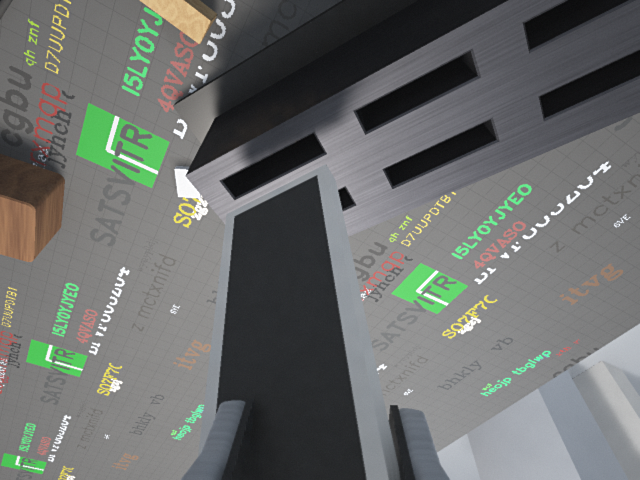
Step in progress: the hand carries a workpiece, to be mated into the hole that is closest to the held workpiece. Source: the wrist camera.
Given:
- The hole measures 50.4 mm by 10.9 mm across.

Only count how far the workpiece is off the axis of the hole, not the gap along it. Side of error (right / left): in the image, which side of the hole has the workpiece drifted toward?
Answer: Right

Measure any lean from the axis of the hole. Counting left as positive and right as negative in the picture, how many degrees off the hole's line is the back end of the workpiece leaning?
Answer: -6°

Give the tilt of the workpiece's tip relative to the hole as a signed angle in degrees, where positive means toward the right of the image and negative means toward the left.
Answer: -6°

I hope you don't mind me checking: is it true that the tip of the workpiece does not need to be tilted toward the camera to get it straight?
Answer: Yes

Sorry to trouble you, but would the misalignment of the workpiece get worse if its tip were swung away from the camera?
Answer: No

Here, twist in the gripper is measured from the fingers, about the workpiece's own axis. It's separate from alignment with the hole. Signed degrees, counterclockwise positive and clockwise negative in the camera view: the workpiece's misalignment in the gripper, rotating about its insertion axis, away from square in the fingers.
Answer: 28°
